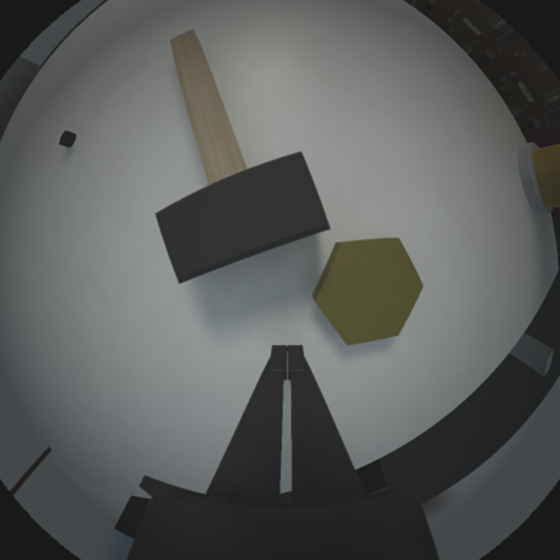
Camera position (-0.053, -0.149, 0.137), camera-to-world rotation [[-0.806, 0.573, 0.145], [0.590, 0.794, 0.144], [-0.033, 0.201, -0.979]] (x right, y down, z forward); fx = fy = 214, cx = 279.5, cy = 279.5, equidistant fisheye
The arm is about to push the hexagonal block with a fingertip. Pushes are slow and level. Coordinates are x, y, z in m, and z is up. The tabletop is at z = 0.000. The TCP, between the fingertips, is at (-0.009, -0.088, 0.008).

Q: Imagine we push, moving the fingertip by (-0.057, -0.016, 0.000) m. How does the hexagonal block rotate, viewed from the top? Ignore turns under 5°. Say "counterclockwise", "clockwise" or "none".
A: clockwise

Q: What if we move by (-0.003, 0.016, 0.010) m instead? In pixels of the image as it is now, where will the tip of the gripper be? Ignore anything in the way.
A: (303, 370)
